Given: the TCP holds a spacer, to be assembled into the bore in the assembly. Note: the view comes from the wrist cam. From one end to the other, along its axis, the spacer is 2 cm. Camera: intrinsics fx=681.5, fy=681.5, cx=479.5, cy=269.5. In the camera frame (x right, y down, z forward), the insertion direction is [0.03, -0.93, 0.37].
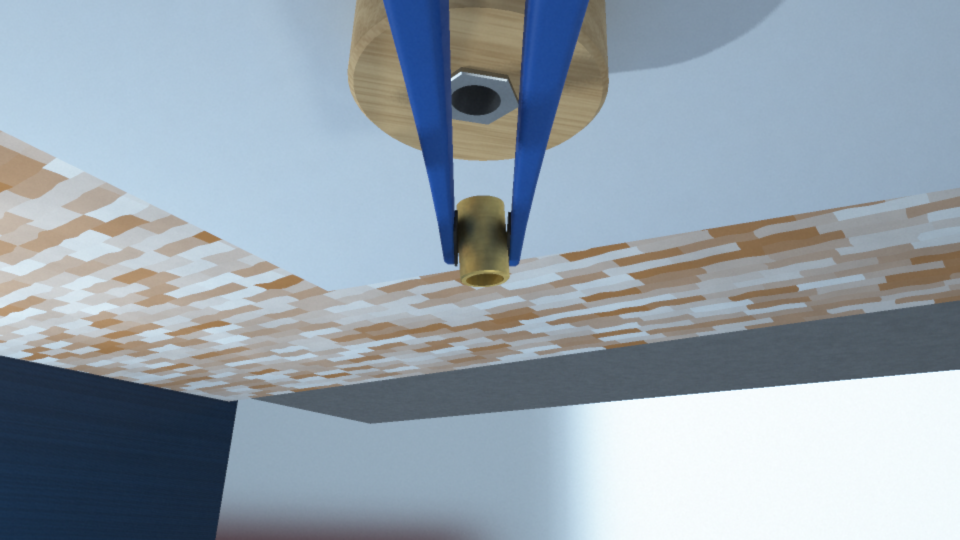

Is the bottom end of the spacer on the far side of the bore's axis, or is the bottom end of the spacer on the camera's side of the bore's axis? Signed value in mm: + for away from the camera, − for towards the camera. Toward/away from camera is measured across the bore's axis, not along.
0
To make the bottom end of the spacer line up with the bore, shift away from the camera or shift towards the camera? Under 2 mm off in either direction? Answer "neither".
neither
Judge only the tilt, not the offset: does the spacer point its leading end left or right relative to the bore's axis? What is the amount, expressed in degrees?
left, 5°
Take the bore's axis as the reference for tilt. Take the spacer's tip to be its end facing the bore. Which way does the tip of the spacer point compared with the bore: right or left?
Left
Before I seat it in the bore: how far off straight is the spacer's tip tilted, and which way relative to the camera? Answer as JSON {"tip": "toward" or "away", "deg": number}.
{"tip": "toward", "deg": 2}
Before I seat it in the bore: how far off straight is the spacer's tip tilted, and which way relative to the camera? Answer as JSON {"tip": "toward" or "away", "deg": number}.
{"tip": "toward", "deg": 2}
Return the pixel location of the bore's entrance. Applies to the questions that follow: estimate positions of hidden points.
(475, 100)
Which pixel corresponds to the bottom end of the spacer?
(480, 205)
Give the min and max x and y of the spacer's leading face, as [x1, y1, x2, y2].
[456, 195, 504, 215]
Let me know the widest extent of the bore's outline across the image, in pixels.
50 px
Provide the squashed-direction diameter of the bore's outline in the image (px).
30 px
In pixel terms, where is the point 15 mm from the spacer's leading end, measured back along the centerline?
(483, 261)
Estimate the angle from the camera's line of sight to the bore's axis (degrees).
54°
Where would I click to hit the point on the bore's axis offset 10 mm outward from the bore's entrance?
(474, 132)
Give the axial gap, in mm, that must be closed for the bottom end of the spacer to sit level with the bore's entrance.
31 mm
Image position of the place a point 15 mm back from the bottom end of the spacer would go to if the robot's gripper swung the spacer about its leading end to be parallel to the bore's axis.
(478, 260)
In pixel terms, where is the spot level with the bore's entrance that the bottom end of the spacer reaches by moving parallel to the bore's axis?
(483, 102)
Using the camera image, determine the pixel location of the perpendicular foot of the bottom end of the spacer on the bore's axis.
(471, 204)
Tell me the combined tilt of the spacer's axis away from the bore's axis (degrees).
6°
